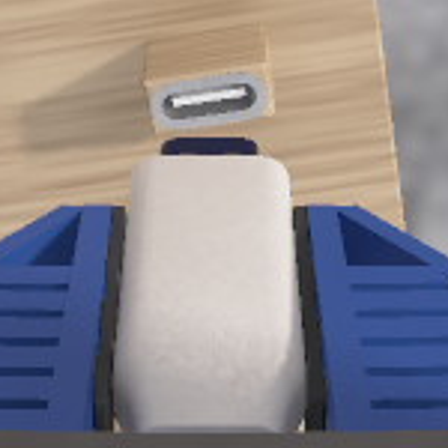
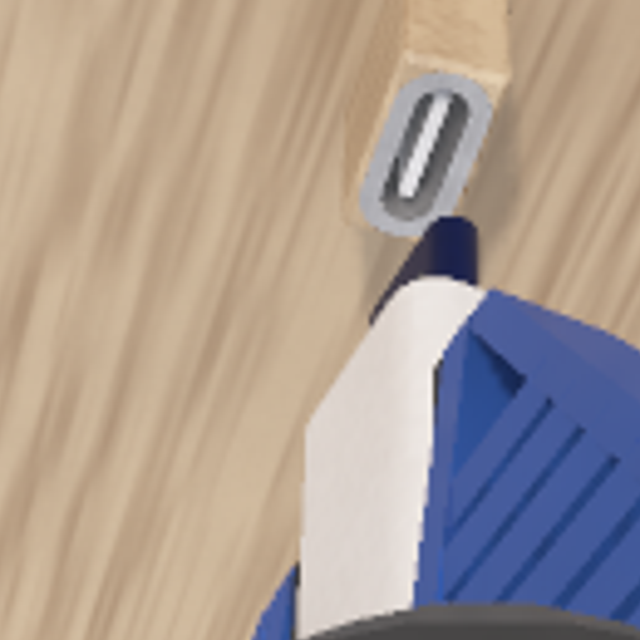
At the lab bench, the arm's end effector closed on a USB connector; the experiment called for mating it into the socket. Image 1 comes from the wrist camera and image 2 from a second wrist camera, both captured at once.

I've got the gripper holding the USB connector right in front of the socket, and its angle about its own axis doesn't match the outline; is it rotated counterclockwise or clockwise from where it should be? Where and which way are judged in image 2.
It's rotated 10° clockwise from where it should be.
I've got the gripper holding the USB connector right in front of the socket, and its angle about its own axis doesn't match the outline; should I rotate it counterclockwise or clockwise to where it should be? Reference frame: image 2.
Rotate it 10° counterclockwise.
